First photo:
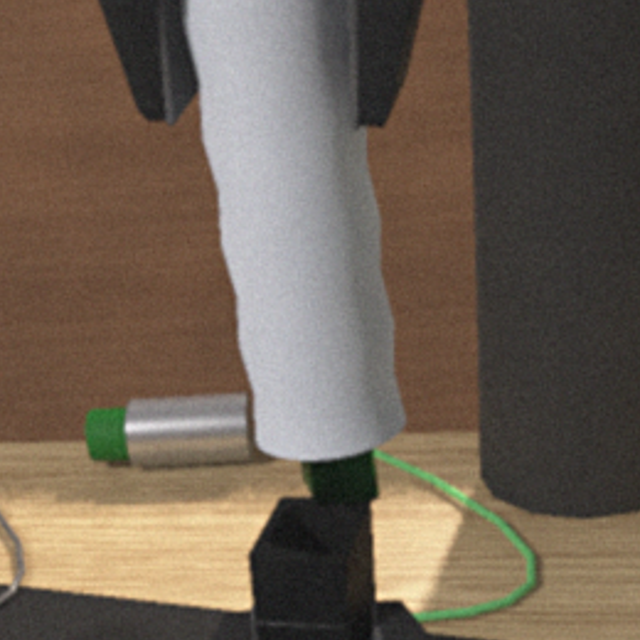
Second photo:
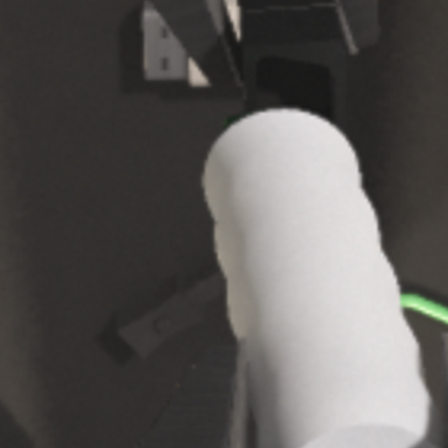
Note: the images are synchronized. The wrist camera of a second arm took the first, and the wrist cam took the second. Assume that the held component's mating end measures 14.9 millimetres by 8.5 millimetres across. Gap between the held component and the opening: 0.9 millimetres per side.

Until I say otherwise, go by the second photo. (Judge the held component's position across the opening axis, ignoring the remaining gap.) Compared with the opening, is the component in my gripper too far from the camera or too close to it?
It's too far from the camera.

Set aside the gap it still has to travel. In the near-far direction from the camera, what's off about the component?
It's too far from the camera.

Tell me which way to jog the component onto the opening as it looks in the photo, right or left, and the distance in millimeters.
Right, 3.8 millimeters

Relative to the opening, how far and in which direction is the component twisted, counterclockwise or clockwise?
It's twisted 23° counterclockwise.

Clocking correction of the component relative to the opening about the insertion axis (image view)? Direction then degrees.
CW 23 deg

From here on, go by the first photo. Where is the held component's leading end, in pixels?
x=339, y=487

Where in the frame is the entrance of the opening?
x=311, y=526

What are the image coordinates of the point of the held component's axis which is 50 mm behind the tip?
x=281, y=108

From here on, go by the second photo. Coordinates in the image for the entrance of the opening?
x=296, y=108

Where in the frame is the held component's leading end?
x=272, y=145

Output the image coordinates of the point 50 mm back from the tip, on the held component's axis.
x=335, y=384

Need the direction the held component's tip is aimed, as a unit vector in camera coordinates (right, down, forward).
[-0.13, -0.58, 0.80]

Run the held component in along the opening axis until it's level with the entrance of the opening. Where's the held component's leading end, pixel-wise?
x=270, y=127

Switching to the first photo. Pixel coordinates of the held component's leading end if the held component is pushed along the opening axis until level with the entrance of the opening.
x=341, y=519
